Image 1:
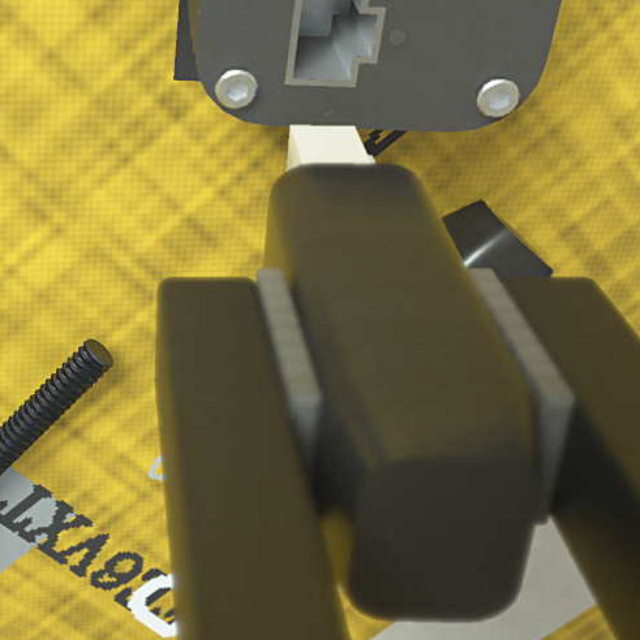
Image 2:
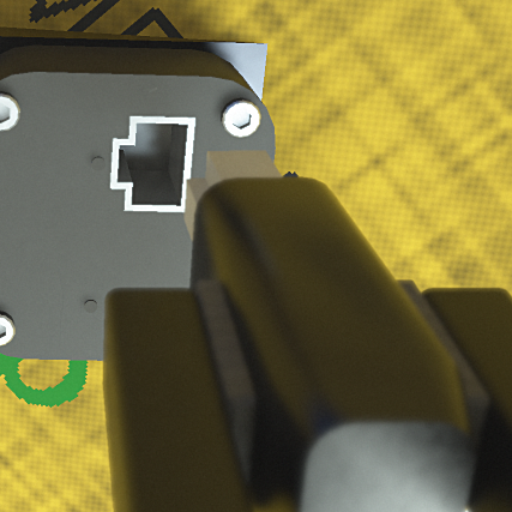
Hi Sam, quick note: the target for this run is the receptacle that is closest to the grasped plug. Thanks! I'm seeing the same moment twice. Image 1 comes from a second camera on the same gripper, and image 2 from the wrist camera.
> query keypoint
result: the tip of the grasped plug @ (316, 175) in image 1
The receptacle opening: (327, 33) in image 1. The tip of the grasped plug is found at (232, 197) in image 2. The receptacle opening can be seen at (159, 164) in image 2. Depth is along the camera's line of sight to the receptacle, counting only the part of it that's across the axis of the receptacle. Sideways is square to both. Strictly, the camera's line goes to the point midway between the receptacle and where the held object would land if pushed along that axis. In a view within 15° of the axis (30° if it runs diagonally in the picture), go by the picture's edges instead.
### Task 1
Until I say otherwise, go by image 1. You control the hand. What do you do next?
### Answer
Tilt the grasped plug's tail end 2° to the far side, pivoting on its tip. Shift the grasped plug 0.68 cm right and 0.28 cm to the near side. Then push it straight in.
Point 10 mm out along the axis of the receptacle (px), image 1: (341, 65)
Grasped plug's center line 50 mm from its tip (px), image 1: (427, 501)
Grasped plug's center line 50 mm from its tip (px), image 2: (366, 472)
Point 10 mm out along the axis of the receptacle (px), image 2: (167, 189)
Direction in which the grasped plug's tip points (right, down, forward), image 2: [-0.03, -0.41, 0.91]
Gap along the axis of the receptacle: 2.72 cm
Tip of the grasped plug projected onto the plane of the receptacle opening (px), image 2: (197, 127)
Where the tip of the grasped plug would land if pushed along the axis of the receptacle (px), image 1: (282, 74)
